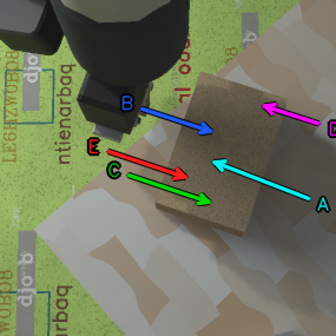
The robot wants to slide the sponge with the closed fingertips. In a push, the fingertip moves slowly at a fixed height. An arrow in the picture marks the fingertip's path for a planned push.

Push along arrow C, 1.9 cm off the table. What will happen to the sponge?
It slides, and turns counterclockwise by about 30° (seen from above).
